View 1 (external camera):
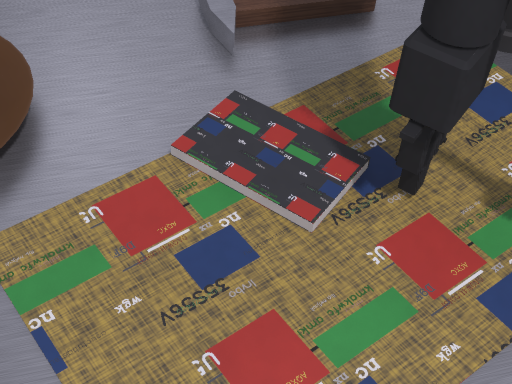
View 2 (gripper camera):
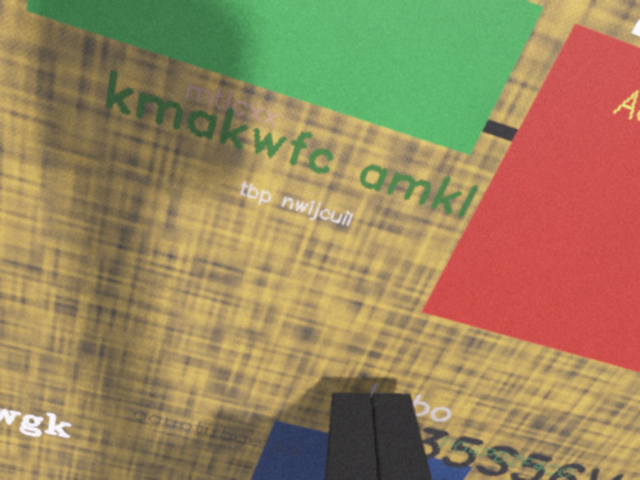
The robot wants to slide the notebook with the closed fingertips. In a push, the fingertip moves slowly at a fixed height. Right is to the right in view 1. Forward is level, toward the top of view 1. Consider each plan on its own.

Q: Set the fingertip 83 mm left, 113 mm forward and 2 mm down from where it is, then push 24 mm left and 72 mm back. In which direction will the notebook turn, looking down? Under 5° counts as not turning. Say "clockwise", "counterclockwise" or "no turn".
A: no turn

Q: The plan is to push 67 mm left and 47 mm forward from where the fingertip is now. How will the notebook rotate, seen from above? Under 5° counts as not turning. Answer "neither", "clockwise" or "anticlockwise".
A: anticlockwise

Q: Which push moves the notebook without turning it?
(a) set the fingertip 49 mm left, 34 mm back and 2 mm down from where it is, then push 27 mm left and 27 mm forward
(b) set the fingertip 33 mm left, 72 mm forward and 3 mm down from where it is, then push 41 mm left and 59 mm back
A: (a)
